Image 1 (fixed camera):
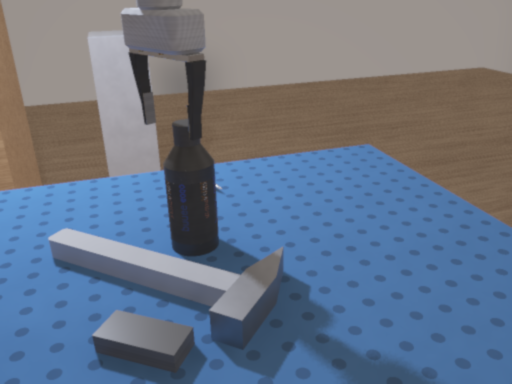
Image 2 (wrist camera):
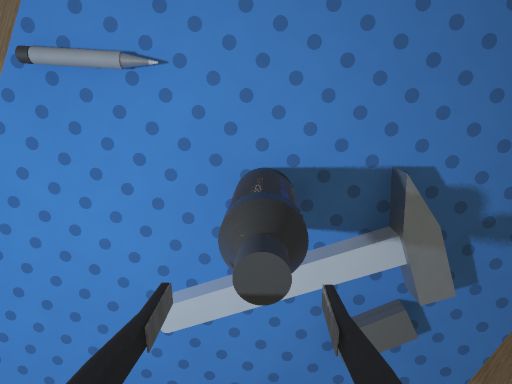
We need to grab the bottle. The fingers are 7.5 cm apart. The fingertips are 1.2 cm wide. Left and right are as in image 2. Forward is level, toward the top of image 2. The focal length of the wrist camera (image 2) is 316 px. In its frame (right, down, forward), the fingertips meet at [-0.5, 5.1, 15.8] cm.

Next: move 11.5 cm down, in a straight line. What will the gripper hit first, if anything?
The bottle

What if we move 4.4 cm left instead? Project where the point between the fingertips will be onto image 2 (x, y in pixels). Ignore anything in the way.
[160, 293]

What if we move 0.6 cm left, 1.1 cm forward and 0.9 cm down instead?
[236, 264]

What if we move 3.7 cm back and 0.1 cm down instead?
[247, 355]

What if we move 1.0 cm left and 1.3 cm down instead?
[230, 279]

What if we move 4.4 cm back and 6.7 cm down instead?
[252, 295]

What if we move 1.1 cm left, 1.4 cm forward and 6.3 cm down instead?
[236, 223]

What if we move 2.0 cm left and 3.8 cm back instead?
[209, 356]
